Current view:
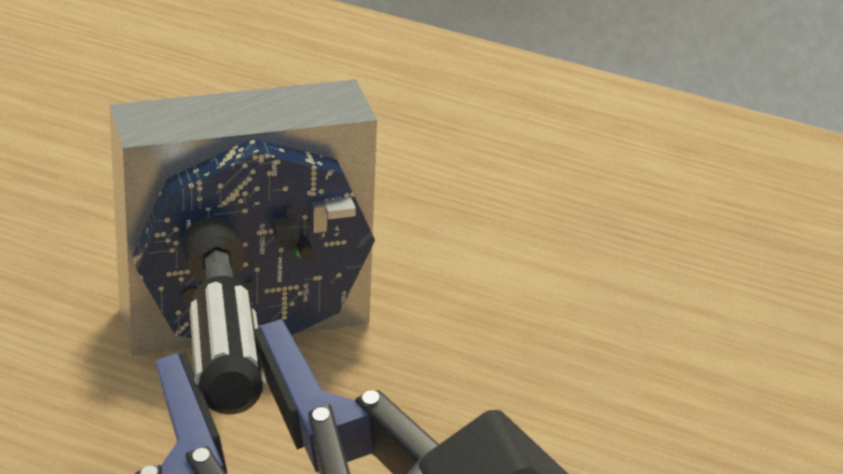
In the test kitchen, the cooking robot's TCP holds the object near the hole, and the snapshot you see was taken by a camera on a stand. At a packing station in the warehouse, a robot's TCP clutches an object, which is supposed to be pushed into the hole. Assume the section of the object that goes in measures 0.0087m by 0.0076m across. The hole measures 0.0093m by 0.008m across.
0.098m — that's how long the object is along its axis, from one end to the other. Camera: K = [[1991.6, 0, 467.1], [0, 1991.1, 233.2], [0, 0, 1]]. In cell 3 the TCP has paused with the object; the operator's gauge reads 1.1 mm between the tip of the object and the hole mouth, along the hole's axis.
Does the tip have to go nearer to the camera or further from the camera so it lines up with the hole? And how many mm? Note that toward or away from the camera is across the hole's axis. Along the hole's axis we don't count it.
0.0 mm

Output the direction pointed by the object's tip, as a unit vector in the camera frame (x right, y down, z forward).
[-0.16, -0.37, 0.92]

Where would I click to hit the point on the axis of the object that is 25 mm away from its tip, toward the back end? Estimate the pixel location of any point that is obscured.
[220, 291]

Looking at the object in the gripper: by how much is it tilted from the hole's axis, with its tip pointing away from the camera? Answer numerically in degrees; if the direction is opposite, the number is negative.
15

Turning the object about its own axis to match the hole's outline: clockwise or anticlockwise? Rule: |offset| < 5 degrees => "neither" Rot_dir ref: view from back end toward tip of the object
clockwise

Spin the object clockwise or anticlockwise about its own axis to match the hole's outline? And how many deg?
10 degrees clockwise

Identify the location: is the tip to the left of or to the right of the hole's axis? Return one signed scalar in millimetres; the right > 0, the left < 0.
0.1

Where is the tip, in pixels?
[217, 261]

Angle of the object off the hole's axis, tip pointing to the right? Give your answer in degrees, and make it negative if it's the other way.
5

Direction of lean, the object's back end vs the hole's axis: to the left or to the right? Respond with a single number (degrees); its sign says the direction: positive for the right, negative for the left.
-5

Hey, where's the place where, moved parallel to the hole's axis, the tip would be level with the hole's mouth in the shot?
[216, 259]

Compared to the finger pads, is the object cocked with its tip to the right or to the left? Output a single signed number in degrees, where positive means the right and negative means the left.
10

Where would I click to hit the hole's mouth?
[216, 259]

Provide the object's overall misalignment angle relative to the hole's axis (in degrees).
15
